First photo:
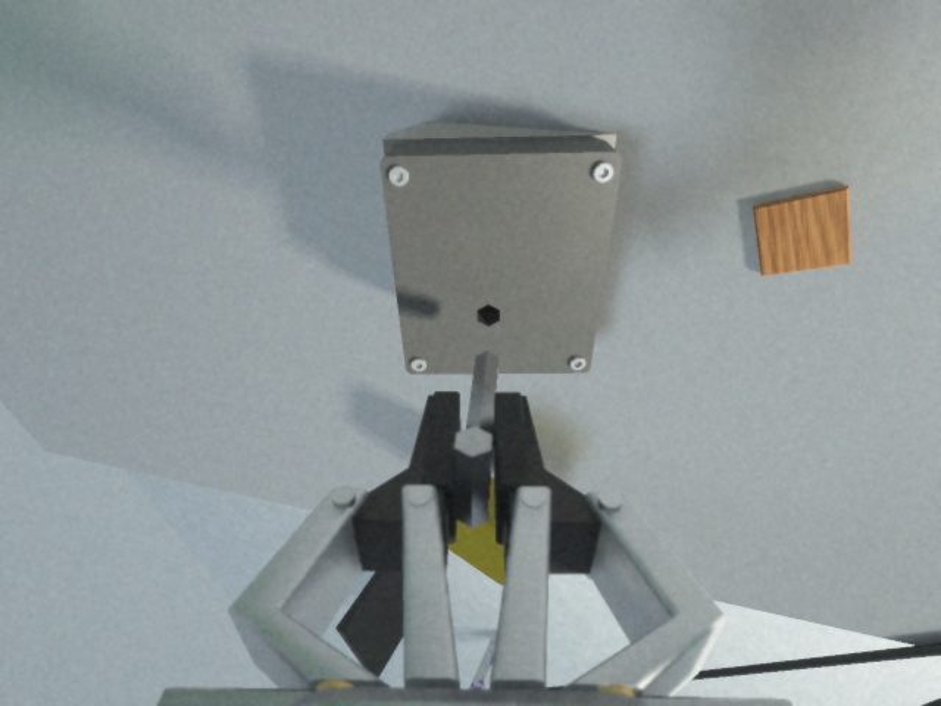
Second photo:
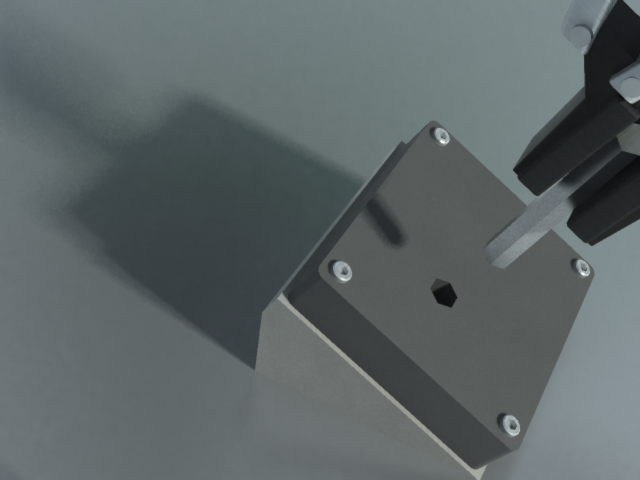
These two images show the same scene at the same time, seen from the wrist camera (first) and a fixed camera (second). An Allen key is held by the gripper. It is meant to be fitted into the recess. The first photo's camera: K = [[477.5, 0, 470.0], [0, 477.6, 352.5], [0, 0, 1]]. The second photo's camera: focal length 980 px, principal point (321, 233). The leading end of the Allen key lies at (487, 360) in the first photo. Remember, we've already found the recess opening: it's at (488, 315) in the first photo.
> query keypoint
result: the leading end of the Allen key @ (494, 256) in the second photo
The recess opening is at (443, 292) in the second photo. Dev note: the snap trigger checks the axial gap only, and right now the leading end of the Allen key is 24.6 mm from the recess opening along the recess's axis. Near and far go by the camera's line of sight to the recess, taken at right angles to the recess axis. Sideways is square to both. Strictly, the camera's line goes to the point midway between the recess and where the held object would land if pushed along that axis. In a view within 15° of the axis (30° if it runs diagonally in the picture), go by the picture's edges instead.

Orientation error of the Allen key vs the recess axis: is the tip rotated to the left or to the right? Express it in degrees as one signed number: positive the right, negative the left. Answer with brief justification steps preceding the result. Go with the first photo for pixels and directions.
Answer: Tip at (487, 360)
50 mm back along its center line: (474, 483)
If it were straight, that would be at (489, 485)
The difference has a component of 14.7 px to the left
At about 4.2 px/mm, that's 14.7 / 4.2 = 3.5 mm
Its tail end leans asin(3.5 / 50) = 4° that way, so its tip points to the right
Final answer: 4

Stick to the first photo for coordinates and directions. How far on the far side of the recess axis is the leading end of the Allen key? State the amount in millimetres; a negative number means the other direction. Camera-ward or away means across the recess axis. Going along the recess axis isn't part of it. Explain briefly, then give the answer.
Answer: The first photo: tip at (487, 360), recess at (488, 315)
The second photo: tip at (494, 256), recess at (443, 292)
Let g be the gap along the axis, d the offset away from the first photo's camera, and s the offset to the right in the first photo
s ≈ -0.8 mm
In the first photo it looks 14.6 mm out along the axis: 0.51 g + 0.86 d = 14.6
In the second photo it looks 16.3 mm out along the axis: 0.73 g - 0.65 d + 0.2 s = 16.3
Solving: g = 24.6 mm, d = 2.4 mm
Final answer: 2.4
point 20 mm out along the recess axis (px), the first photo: (489, 346)
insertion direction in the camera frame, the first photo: [0.02, -0.58, 0.82]
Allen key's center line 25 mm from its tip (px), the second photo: (554, 203)
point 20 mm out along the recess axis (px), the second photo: (488, 260)
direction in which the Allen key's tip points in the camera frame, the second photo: [-0.46, 0.52, 0.72]
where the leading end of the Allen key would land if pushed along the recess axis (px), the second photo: (438, 296)
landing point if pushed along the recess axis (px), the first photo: (486, 321)
